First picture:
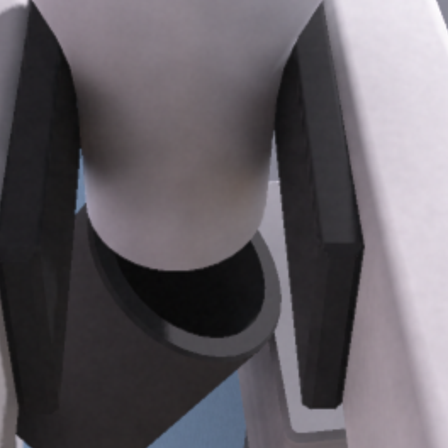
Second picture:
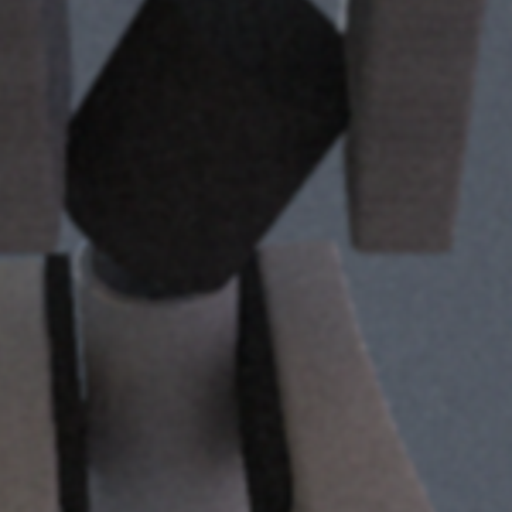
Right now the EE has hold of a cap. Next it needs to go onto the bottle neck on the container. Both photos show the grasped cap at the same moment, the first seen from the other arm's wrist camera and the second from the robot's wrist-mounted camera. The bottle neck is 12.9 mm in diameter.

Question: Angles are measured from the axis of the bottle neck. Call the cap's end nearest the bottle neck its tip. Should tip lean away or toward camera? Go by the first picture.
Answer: toward
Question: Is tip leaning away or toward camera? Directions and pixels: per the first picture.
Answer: away
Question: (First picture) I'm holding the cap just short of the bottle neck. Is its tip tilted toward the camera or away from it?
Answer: Away from the camera.
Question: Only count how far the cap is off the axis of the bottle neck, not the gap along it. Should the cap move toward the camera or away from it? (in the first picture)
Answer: away
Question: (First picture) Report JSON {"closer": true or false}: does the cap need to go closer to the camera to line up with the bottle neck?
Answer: {"closer": false}
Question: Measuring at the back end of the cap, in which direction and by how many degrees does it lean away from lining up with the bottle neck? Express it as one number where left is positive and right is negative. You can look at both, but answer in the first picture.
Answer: +31°
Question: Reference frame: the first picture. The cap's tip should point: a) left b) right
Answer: a
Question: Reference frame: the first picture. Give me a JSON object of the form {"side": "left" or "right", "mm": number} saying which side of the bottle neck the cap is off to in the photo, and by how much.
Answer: {"side": "right", "mm": 1.0}
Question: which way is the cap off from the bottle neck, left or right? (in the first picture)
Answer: right
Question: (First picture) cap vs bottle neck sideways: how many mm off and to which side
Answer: 1.0 mm, right
